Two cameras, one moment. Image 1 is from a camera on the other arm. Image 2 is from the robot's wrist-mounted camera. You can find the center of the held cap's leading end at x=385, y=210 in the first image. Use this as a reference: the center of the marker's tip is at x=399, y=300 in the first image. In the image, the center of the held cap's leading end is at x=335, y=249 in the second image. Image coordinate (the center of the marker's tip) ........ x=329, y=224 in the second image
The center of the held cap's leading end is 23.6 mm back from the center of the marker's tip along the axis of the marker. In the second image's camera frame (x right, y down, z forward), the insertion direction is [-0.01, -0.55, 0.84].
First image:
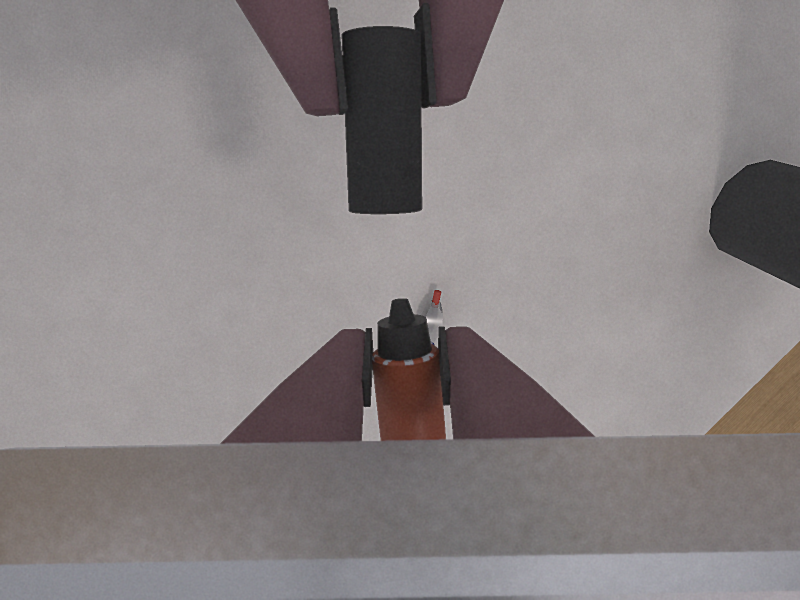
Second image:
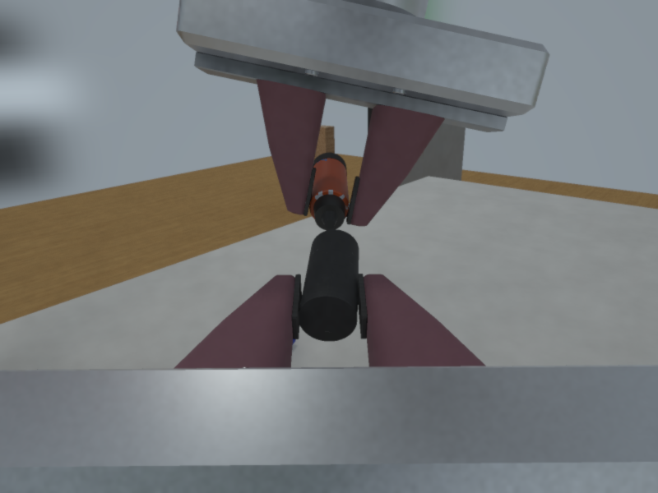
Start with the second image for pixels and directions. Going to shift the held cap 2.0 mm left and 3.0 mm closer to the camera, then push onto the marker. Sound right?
Not yet. That move goes the wrong way. Tilt the held cap's rear end 4° right, pivoting on its leading end. Shift the held cap 2.0 mm left and 3.0 mm farther from the camera. Then push it straight on.

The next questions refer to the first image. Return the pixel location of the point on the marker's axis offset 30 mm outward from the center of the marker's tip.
x=388, y=183

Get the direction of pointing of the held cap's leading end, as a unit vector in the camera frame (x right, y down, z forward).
[0.02, 0.97, 0.25]

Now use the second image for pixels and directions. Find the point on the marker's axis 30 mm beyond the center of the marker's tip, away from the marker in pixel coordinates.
x=330, y=266

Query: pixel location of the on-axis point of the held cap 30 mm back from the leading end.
x=329, y=299

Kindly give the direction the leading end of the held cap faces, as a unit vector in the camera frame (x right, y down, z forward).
[0.07, -0.53, 0.85]

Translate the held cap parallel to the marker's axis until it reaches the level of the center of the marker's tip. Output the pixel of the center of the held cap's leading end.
x=334, y=218

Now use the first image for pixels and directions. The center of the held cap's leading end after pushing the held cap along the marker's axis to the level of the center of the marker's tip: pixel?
x=394, y=304
